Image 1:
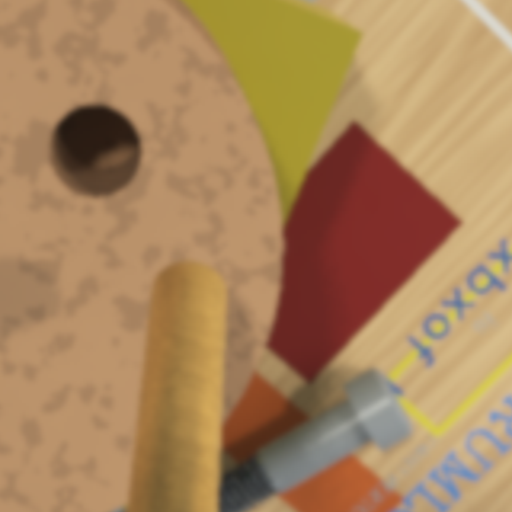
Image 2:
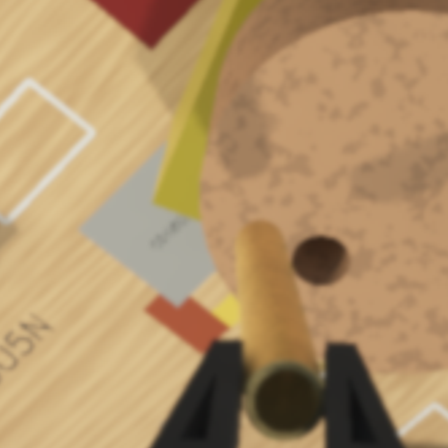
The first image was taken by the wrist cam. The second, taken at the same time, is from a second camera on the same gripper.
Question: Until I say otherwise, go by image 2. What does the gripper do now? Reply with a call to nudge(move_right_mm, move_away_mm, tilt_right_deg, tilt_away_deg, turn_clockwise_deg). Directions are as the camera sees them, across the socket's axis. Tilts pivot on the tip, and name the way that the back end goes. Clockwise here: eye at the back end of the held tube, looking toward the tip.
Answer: nudge(14.2, 16.8, -4, 20, 0)
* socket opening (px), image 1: x=95, y=151
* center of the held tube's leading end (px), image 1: x=189, y=293
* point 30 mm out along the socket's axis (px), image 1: x=88, y=186
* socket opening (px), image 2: x=320, y=260
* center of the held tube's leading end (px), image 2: x=260, y=244
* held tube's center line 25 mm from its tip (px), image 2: x=263, y=267
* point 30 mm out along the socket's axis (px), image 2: x=320, y=332
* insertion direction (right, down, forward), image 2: [0.02, -0.40, 0.91]
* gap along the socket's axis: 21.8 mm
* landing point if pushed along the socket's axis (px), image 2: x=264, y=197
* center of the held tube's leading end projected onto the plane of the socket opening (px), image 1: x=185, y=259
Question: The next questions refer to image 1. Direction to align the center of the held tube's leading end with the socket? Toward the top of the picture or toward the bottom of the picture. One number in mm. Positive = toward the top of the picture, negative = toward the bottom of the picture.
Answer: 17.0
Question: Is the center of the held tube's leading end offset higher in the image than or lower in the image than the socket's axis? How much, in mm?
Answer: lower, 17.0 mm
